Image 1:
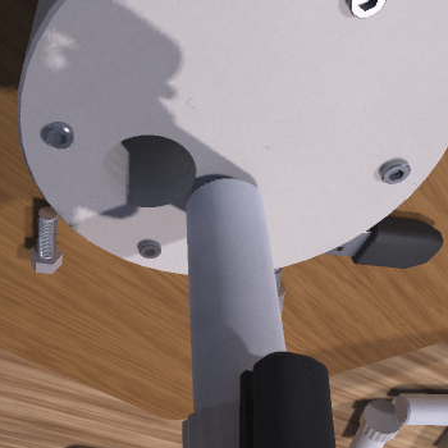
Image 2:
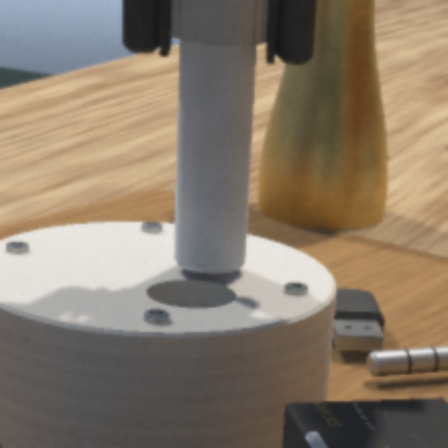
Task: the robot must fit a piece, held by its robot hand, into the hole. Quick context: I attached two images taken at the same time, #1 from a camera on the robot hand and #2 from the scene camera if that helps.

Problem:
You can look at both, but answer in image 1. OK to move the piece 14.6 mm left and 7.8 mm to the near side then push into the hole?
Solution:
Yes. It's already straight, so go ahead.
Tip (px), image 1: (224, 204)
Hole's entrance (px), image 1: (148, 174)
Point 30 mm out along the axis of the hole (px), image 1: (146, 304)
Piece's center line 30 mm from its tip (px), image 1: (236, 334)
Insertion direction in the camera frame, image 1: [0.02, -0.84, 0.54]
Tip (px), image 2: (209, 263)
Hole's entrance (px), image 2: (191, 293)
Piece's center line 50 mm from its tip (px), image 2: (219, 17)
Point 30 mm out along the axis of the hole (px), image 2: (196, 144)
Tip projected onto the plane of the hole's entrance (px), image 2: (209, 270)
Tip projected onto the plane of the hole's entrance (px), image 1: (223, 198)
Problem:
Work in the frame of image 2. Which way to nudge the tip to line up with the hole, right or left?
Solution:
Left
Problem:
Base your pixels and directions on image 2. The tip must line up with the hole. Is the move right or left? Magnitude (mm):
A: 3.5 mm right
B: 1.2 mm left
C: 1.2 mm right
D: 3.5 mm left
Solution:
D
